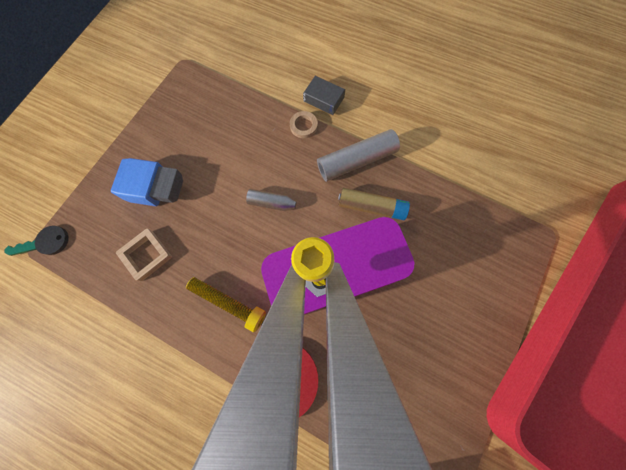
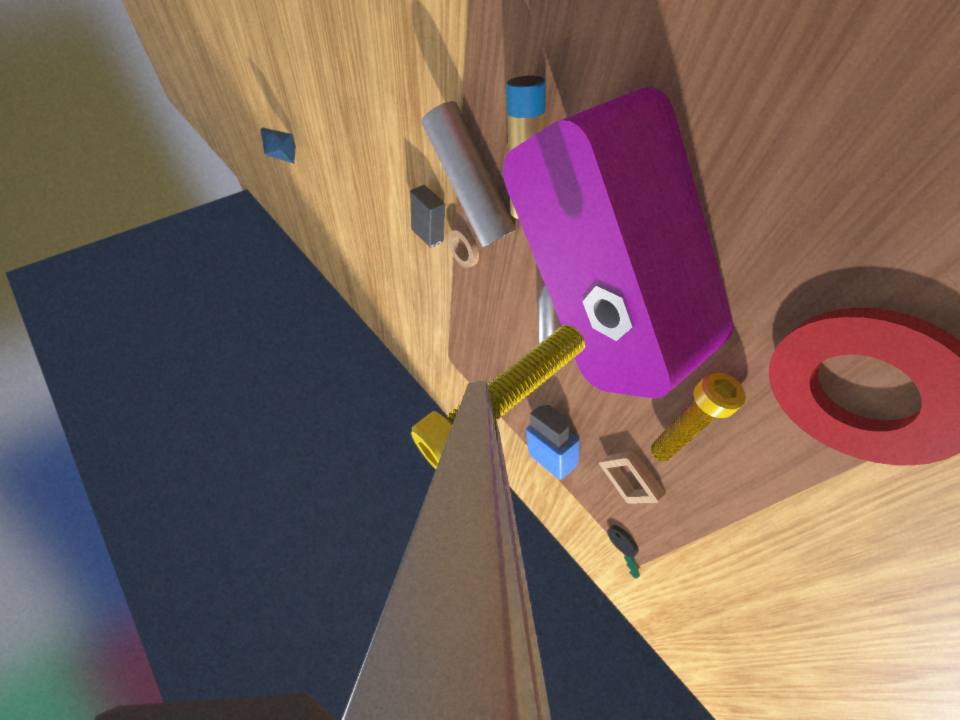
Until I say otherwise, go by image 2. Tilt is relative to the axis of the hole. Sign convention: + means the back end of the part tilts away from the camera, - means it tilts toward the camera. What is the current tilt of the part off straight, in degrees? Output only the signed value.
+3
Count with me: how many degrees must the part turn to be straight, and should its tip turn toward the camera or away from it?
3 degrees, away from the camera.
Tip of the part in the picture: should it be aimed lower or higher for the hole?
lower
